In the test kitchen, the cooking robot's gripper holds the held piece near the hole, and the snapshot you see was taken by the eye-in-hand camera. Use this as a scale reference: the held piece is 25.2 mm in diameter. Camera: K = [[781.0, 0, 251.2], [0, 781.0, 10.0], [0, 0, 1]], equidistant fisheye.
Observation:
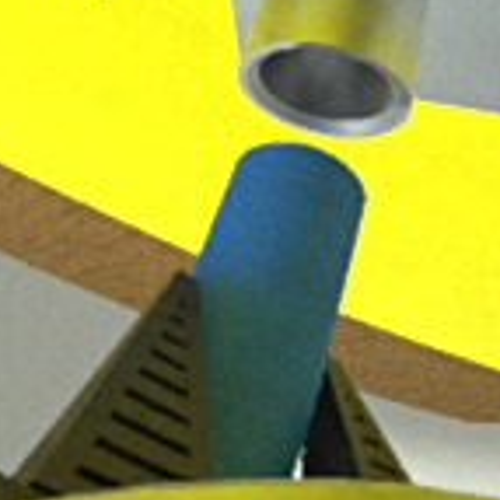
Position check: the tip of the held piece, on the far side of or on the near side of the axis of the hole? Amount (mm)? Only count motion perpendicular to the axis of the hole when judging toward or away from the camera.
0.0 mm
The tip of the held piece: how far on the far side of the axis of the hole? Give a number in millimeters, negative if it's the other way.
0.0
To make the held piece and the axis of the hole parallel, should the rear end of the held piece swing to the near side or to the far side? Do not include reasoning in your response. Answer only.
Far side
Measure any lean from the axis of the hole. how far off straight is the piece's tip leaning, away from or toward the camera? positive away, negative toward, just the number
+14°
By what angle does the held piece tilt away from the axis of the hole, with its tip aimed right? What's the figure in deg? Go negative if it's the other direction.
3
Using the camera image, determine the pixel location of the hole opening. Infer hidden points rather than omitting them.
(323, 94)
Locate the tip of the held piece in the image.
(301, 180)
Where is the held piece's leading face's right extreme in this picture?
(356, 195)
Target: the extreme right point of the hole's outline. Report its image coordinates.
(391, 110)
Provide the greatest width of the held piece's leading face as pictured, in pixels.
114 px
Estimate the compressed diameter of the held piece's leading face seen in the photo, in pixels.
69 px
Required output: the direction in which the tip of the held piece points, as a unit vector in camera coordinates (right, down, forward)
[0.28, -0.61, 0.74]
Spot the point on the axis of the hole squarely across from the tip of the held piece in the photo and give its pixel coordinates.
(302, 180)
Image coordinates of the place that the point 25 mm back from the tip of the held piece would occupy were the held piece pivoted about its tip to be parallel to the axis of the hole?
(268, 307)
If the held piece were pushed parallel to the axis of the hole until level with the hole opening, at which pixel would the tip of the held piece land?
(322, 94)
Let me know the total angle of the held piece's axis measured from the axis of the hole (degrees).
14 deg
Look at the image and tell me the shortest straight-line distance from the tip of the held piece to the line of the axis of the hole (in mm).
0.2 mm
